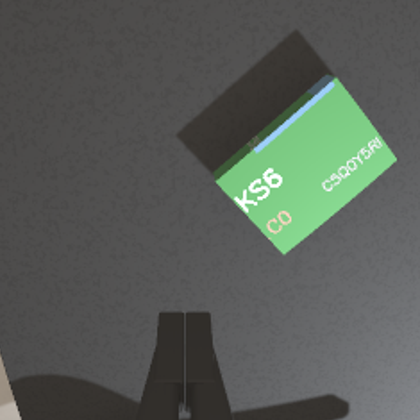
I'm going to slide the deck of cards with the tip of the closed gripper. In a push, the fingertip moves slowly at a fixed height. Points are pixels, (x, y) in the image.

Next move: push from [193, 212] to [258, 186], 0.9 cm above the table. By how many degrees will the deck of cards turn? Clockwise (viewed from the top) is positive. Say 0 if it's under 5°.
0

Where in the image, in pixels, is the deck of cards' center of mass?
[306, 166]

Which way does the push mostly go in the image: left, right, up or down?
right
